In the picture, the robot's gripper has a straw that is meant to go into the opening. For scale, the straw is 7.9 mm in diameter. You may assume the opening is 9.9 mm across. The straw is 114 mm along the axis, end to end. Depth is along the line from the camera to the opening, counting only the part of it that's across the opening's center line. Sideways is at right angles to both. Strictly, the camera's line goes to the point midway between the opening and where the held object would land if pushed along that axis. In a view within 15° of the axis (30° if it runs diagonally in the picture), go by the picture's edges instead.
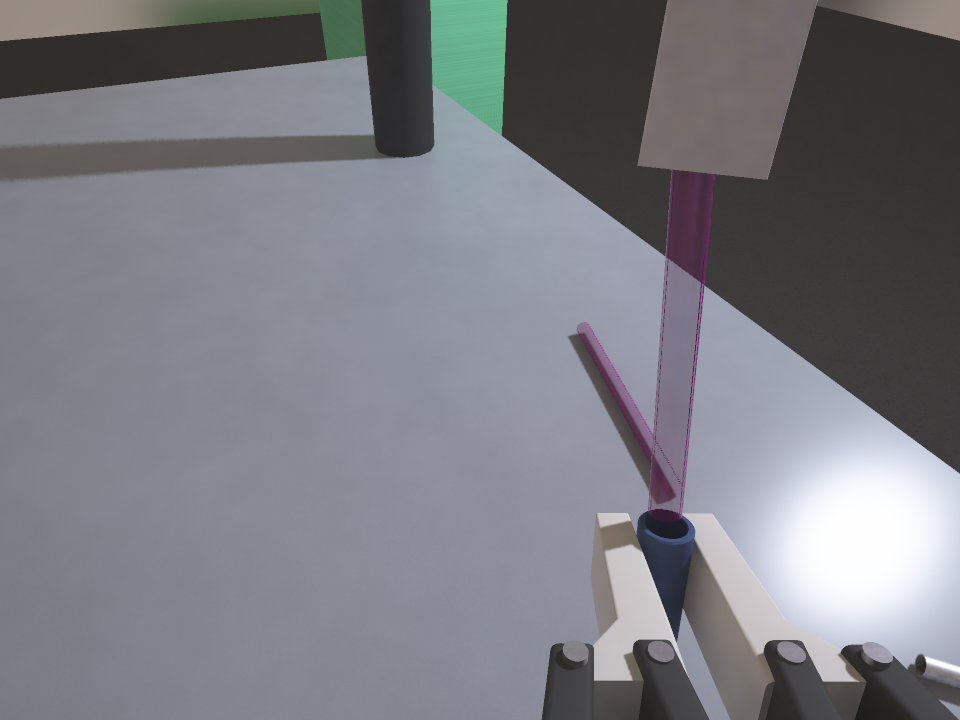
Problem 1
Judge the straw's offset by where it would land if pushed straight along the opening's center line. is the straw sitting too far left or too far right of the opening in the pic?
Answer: too far left
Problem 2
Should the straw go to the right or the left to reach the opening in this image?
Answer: The right
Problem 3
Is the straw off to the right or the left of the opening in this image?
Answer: The left
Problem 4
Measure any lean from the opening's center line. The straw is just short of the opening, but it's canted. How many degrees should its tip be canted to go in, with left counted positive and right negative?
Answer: +3°
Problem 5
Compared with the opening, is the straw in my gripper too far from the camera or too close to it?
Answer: It's too far from the camera.
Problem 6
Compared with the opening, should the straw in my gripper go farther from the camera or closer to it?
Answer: It should go closer to the camera.
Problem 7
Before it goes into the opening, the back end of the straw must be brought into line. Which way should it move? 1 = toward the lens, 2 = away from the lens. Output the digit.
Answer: 2
